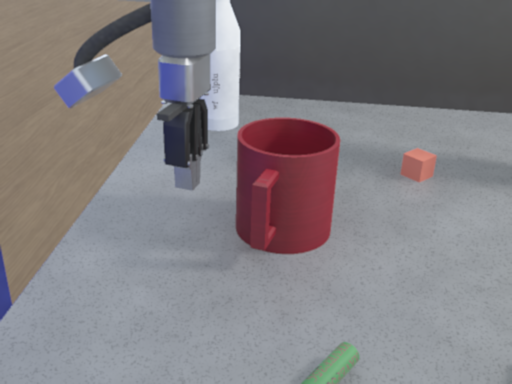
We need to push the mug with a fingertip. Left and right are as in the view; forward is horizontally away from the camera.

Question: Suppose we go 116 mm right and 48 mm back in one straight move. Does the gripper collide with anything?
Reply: Yes.
